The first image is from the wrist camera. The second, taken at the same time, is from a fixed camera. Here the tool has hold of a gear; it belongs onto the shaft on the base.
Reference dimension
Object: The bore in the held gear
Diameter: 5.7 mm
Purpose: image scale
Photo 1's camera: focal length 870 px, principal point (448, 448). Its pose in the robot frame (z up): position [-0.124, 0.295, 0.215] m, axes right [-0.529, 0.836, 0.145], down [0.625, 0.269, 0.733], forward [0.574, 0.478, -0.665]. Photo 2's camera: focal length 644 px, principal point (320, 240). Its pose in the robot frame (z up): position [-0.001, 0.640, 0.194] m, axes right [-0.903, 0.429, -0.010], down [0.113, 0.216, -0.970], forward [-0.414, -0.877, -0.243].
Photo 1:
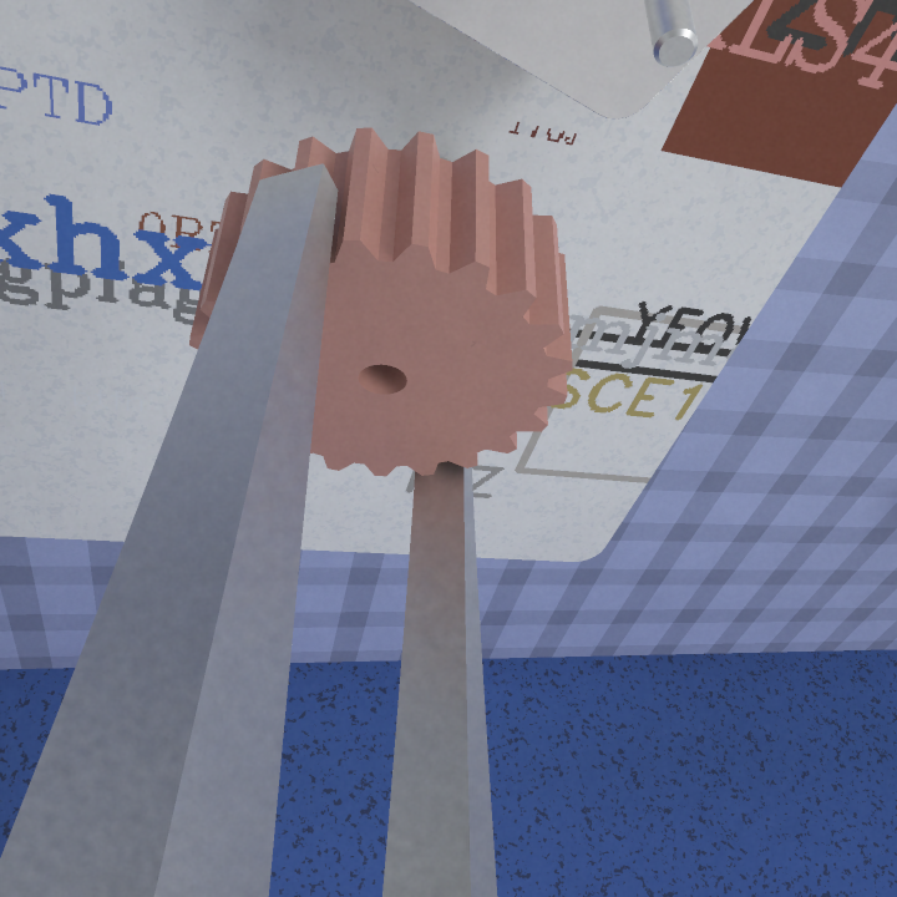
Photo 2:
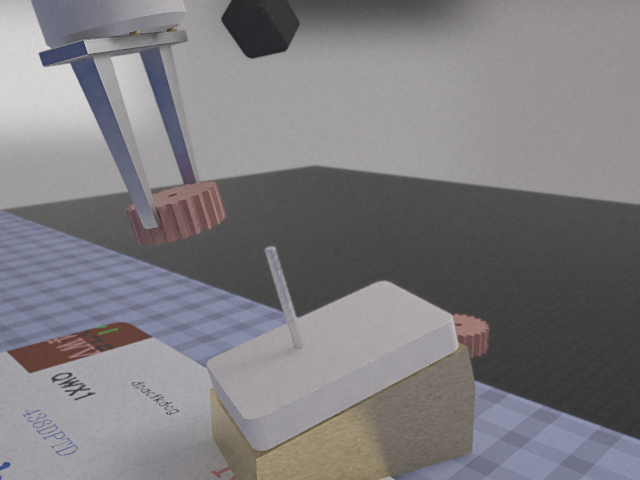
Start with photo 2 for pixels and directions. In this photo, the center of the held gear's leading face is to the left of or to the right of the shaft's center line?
Left
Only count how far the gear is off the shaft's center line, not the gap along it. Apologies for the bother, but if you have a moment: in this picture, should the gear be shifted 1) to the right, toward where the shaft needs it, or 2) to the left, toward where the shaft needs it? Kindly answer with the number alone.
1
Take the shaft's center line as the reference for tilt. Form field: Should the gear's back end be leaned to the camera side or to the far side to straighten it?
The back end should be leaned 3° to the camera side.
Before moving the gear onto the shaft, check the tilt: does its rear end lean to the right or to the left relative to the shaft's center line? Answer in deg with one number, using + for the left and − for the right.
-1
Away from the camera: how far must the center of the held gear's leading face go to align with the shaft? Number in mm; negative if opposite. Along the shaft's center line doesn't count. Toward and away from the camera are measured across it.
-11.6
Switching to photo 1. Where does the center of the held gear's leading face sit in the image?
(390, 274)
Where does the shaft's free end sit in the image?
(676, 51)
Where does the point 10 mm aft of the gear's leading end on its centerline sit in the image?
(386, 335)
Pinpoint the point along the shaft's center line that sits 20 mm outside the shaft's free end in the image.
(700, 169)
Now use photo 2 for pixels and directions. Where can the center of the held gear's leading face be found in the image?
(181, 228)
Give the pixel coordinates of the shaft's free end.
(269, 248)
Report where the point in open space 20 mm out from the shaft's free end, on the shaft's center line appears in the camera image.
(258, 210)
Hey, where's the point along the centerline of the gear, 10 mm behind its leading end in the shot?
(175, 208)
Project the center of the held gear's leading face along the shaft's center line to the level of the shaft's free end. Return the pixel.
(194, 264)
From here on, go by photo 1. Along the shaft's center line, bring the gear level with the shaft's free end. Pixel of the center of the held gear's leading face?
(395, 165)
